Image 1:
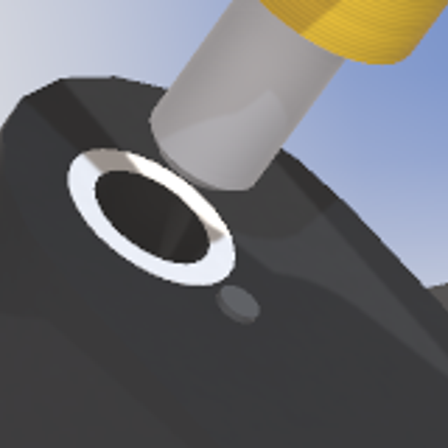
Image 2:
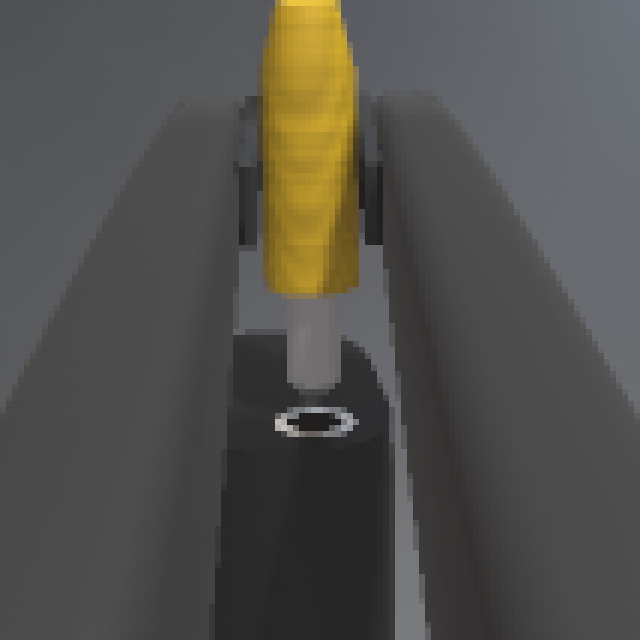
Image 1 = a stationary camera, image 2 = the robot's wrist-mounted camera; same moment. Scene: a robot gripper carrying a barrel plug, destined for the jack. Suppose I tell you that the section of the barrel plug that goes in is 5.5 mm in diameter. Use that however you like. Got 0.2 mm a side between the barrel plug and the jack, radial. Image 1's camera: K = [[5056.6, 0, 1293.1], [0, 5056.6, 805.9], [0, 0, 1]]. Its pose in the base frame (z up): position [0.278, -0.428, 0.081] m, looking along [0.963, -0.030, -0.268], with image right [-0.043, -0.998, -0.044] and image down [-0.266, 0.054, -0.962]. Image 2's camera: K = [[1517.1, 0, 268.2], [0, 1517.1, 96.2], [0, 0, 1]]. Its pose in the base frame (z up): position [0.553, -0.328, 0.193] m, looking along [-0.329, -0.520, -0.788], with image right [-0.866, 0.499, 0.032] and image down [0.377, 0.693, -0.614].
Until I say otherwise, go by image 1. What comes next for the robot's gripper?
It's lined up and straight, so slide it straight in.
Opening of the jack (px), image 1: (151, 217)
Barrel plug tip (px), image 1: (195, 159)
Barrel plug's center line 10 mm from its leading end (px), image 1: (309, 2)
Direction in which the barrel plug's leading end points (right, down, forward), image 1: [-0.61, 0.64, 0.47]
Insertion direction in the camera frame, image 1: [-0.61, 0.64, 0.47]
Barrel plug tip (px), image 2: (314, 386)
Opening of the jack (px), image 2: (315, 422)
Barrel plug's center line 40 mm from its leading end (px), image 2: (305, 3)
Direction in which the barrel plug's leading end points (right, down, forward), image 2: [0.02, 0.99, 0.14]
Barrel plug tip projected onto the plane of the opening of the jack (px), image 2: (314, 421)
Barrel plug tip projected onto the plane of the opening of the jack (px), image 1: (152, 217)
